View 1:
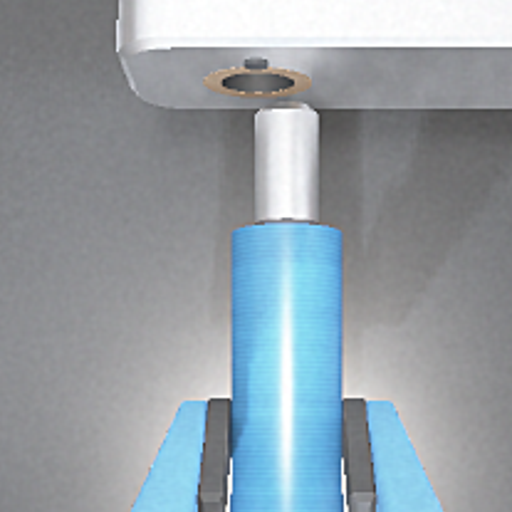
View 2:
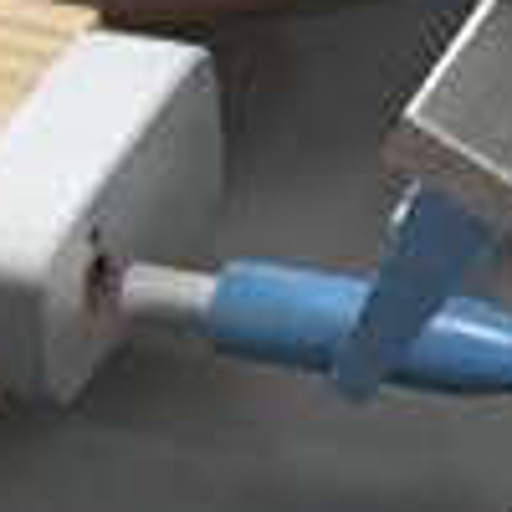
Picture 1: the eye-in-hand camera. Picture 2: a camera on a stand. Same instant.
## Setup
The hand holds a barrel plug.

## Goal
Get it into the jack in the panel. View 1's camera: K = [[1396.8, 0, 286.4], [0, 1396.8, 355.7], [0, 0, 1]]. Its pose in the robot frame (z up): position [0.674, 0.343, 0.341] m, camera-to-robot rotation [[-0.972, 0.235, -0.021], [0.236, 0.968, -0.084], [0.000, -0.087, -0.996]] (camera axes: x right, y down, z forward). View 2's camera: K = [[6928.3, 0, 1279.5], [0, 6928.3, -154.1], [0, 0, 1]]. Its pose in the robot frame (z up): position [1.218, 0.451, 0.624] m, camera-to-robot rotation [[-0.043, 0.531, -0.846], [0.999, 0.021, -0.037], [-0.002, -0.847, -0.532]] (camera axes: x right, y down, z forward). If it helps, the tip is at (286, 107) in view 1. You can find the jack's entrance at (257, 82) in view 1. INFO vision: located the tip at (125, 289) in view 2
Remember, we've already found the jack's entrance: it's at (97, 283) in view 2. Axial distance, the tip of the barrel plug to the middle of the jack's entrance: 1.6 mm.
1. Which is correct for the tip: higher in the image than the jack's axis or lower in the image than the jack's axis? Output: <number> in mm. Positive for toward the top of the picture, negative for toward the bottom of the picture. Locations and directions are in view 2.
0

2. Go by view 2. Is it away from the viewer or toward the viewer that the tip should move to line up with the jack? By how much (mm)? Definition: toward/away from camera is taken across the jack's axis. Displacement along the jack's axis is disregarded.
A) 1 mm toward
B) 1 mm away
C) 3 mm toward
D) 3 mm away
C

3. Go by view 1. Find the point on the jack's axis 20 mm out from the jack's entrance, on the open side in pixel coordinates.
(257, 317)

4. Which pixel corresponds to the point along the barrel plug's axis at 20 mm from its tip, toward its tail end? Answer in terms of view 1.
(286, 338)

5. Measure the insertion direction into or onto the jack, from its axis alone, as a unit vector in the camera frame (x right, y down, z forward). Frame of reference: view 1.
[0.00, -1.00, 0.09]

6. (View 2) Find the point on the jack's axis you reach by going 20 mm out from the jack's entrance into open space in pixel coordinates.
(286, 316)

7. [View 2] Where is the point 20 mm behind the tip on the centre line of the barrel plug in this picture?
(312, 322)

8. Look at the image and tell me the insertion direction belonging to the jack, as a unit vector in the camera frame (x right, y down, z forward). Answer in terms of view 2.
[-0.96, -0.15, 0.24]

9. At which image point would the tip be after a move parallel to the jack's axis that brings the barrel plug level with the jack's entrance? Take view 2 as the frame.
(110, 286)

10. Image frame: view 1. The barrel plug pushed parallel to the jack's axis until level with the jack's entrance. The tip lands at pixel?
(286, 89)
